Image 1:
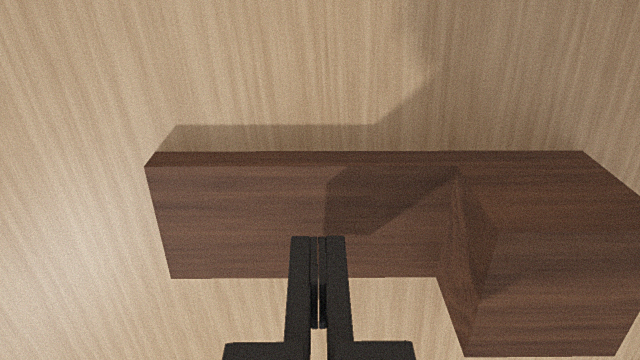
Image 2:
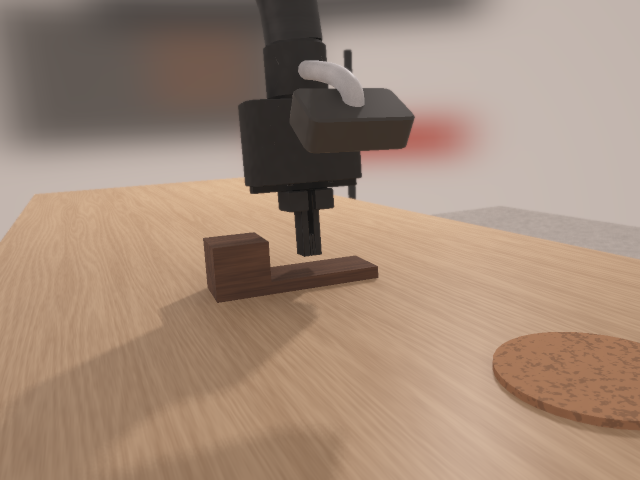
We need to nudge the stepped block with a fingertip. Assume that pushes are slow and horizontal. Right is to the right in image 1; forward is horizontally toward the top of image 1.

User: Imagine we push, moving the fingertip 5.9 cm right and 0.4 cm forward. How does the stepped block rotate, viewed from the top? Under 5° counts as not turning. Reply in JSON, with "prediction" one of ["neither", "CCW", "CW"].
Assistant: {"prediction": "neither"}
